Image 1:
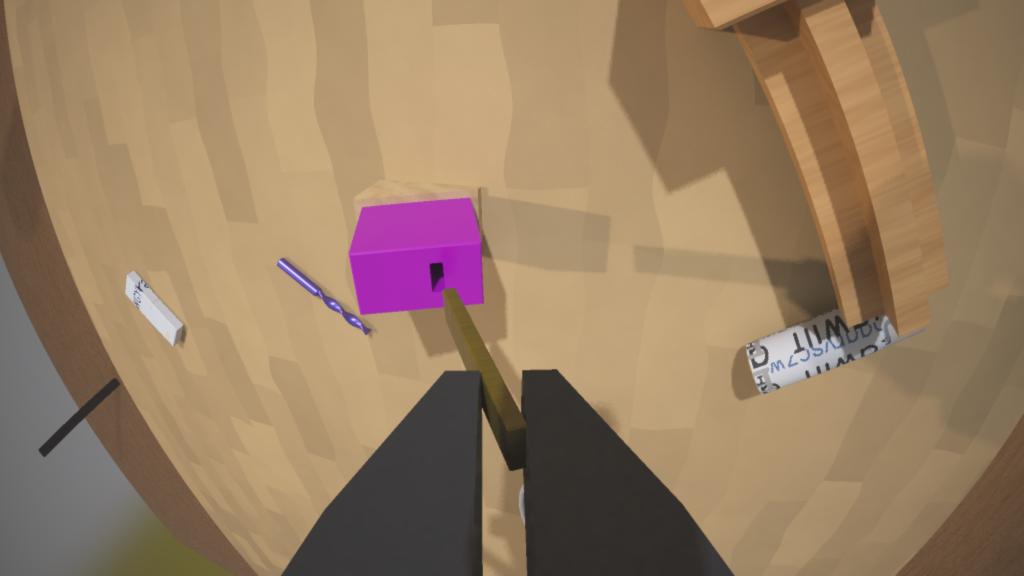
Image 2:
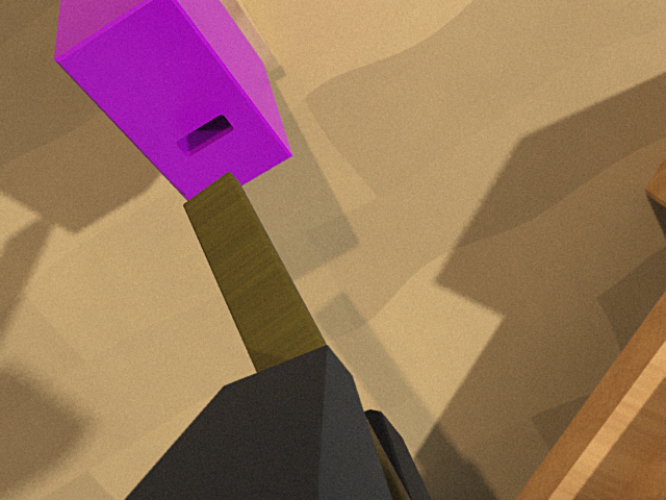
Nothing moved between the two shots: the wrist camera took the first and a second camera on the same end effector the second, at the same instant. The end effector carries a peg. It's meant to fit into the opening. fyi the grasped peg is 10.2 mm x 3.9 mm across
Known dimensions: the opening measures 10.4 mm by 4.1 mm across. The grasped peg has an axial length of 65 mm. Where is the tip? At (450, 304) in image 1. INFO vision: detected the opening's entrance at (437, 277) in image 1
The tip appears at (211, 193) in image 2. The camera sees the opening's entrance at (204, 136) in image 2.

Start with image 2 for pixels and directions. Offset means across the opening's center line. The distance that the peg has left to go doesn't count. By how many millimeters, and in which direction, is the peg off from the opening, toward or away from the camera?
3.9 mm away from the camera
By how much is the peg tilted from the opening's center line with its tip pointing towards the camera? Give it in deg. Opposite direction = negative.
3
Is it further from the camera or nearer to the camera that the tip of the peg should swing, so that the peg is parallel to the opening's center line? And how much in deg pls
further, 3°
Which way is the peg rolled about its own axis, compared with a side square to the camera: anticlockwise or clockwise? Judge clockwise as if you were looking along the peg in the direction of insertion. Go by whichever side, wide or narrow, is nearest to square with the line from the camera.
anticlockwise
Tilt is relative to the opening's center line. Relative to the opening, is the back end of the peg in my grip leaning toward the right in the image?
Yes
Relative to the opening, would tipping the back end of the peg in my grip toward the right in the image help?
No
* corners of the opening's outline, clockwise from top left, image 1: (429, 263), (442, 262), (445, 291), (432, 292)
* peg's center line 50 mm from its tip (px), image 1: (495, 402)
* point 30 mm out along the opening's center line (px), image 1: (441, 335)
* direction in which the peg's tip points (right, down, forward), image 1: [-0.29, -0.36, 0.89]
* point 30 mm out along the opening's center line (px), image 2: (223, 242)
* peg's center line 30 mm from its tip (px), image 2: (270, 315)
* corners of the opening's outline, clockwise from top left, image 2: (174, 142), (222, 113), (234, 129), (188, 157)
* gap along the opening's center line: 12.2 mm
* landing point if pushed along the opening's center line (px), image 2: (204, 153)
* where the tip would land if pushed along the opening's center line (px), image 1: (448, 283)
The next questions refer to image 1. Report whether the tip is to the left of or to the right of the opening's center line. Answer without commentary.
right
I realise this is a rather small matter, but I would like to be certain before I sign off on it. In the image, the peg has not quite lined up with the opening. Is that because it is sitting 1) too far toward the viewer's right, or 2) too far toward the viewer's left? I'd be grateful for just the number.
1
